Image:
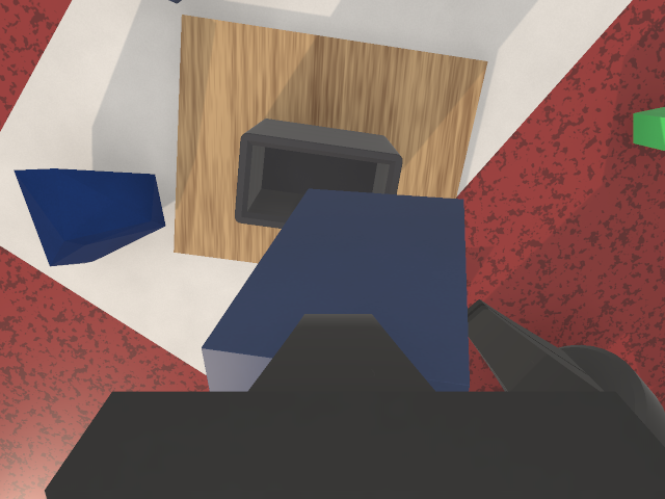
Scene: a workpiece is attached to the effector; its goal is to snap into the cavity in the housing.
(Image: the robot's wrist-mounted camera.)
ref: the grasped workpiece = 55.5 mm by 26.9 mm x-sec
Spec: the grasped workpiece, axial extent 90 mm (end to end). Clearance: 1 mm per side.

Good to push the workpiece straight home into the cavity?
Not yet. Tilt the workpiece's rear end 12° right and 9° up in the image, pivoting on its leading end. Twist it 8° clockwise, as seen from its rear end. Shift the workpiece 25.1 mm left and 7.2 mm up in the image. Then guide it straight in.
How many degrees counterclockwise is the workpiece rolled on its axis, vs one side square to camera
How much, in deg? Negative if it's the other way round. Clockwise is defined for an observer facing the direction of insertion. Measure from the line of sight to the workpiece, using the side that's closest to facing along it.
+12
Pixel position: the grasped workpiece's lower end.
(382, 227)
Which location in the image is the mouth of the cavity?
(317, 189)
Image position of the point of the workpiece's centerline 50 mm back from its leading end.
(360, 305)
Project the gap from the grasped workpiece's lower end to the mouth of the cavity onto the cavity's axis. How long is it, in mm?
Unclear when looking along the axis: probably 18 to 40 mm. A look from the side would help.
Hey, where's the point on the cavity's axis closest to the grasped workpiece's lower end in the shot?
(314, 208)
